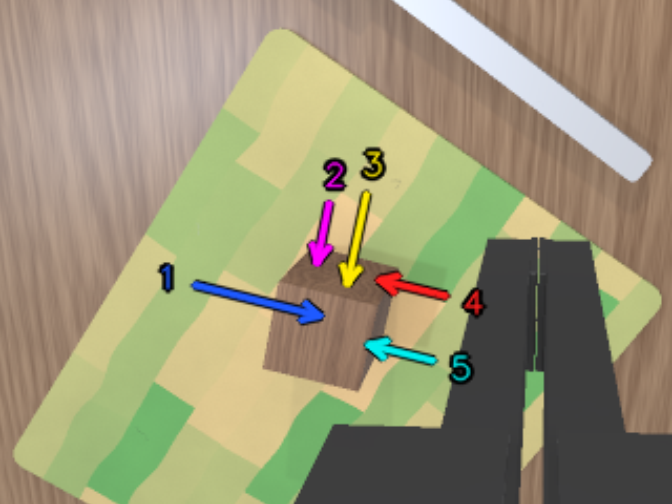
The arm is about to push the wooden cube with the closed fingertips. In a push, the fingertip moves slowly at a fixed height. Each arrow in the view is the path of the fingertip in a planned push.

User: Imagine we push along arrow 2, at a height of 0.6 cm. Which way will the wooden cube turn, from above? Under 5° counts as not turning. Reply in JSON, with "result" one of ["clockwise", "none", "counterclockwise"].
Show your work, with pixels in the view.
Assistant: The push goes from (328, 203) to (317, 262).
In the view, it goes mostly down.
The center of mass is at (334, 315). Projected to the push's height, it's at (343, 301).
The push's line passes left of the center of mass.
Pushing down, left of the center of mass, turns it counterclockwise.
Answer: {"result": "counterclockwise"}
